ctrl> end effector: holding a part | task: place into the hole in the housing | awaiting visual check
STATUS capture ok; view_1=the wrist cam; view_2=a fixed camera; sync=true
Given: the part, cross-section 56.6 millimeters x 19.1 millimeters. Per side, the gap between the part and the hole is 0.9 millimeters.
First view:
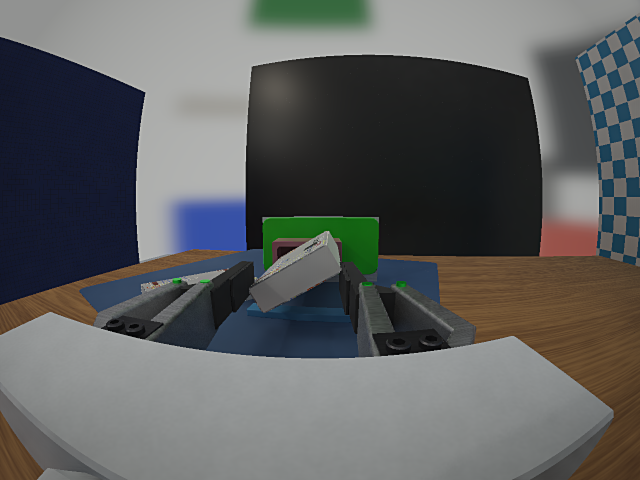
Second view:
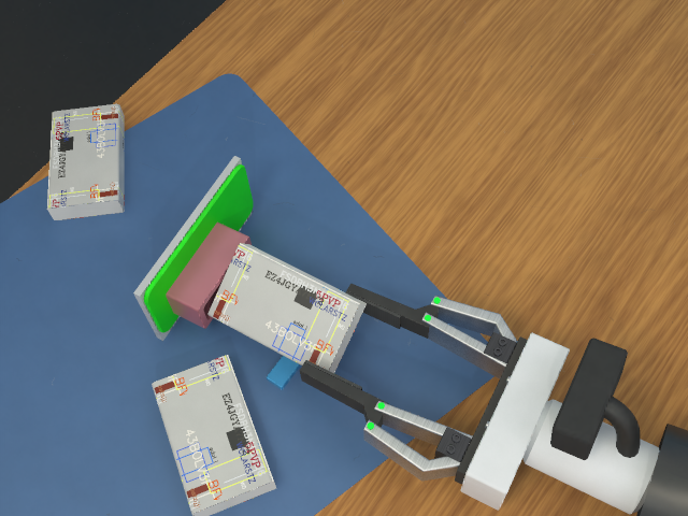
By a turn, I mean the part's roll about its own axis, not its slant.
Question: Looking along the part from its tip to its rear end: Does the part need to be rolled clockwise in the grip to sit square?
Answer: no
